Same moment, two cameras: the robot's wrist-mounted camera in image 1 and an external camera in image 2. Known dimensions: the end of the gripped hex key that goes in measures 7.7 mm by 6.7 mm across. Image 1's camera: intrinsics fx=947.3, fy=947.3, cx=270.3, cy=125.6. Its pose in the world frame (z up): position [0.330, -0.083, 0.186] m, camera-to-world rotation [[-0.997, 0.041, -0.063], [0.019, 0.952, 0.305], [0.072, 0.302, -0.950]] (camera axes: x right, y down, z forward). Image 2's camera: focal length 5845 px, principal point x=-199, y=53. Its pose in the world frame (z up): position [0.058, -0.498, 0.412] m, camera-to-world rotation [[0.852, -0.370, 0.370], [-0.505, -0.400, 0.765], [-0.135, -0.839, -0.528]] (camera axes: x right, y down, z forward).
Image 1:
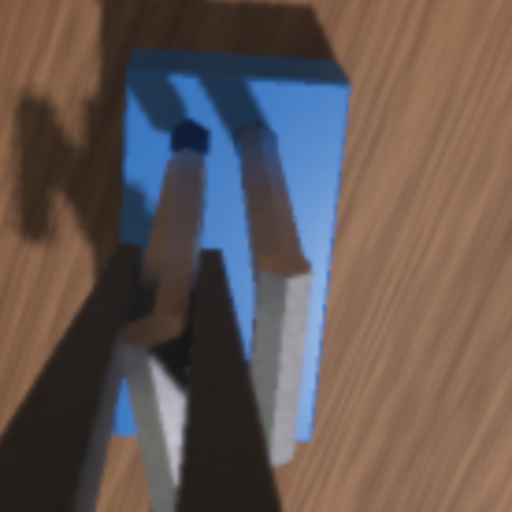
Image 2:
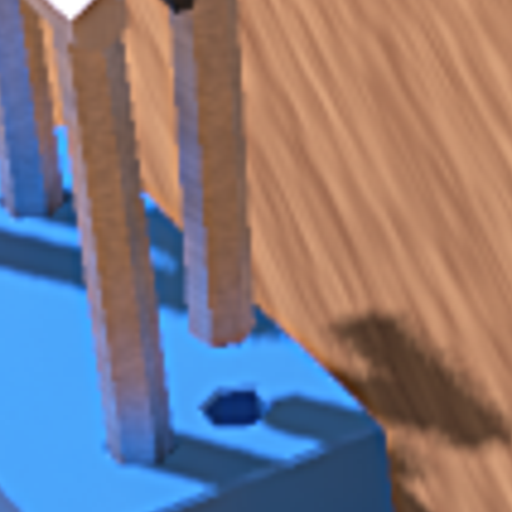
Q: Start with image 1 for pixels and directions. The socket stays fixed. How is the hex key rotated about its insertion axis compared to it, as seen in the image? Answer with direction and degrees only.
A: counterclockwise 13 degrees
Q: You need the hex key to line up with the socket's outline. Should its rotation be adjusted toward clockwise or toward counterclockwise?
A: It should be adjusted toward clockwise.
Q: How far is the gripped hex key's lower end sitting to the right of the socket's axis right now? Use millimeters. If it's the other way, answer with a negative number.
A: -0.2
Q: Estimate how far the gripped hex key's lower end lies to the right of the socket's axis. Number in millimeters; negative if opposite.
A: -0.2
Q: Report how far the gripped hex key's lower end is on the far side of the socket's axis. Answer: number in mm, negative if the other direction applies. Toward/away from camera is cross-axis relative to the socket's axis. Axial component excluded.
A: 1.9
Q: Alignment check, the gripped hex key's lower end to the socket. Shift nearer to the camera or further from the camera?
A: Nearer
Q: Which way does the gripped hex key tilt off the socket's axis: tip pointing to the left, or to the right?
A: Right
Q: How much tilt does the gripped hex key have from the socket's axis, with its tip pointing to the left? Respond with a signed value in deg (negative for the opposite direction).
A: -2
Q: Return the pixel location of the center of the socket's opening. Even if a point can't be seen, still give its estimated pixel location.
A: x=189, y=140
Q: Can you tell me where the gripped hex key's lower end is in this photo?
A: x=187, y=167
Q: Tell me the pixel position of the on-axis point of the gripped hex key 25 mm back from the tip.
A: x=179, y=218
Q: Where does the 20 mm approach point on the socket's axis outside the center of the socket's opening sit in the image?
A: x=188, y=178
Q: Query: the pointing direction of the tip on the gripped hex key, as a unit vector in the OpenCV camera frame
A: [-0.04, -0.27, 0.96]
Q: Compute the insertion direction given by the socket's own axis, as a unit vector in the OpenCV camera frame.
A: [-0.07, -0.30, 0.95]
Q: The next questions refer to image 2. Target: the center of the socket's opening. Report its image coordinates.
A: x=236, y=406
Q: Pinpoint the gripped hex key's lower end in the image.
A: x=222, y=332
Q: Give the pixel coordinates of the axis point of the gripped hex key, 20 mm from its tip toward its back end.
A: x=213, y=187
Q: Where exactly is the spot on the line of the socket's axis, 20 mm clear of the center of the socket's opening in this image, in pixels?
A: x=219, y=263
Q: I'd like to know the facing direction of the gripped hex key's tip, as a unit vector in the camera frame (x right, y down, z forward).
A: [0.09, 0.84, 0.54]
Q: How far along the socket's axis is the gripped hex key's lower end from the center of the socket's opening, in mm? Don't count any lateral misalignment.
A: 9.3 mm
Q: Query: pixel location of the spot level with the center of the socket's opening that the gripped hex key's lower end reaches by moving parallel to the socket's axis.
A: x=230, y=397
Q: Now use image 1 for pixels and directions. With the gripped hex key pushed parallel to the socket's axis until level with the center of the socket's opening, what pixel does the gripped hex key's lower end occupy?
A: x=188, y=150
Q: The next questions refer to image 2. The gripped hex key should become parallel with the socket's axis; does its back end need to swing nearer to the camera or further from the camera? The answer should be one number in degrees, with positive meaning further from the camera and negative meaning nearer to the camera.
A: 1
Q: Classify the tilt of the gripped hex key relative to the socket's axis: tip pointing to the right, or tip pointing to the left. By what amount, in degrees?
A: 3° left
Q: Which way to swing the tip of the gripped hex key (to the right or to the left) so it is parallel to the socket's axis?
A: Right
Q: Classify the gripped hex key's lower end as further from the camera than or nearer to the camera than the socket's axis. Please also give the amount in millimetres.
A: 1.8 mm further
